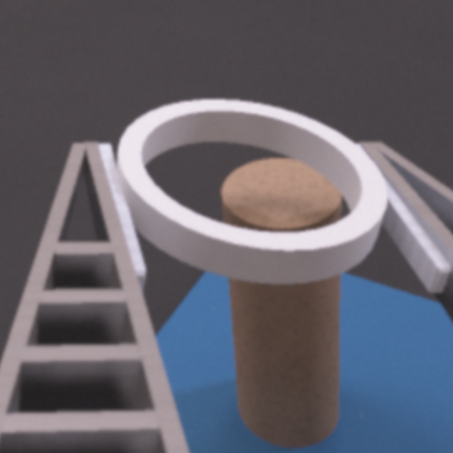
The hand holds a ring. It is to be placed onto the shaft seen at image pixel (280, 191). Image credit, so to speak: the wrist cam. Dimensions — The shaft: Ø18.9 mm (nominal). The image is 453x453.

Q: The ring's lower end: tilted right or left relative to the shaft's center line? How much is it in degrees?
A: Left, 12°
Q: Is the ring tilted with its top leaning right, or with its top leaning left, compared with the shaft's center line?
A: Right
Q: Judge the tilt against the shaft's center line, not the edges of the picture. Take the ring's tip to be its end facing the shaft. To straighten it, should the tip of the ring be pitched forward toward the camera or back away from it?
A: The tip should be pitched back away from the camera.
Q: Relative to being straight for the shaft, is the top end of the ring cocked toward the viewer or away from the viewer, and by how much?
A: Away from the viewer, 3°
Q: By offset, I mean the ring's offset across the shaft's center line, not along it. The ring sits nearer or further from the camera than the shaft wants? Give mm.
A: Nearer, 16.8 mm.
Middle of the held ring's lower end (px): (242, 198)
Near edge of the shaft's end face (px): (283, 228)
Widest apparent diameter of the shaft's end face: 119 px
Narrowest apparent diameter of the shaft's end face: 70 px
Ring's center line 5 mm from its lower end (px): (248, 169)
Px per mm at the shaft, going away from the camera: 3.7
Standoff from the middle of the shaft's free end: 11.8 mm
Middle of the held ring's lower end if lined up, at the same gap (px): (278, 132)
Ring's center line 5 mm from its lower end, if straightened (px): (240, 170)
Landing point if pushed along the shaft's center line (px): (245, 260)
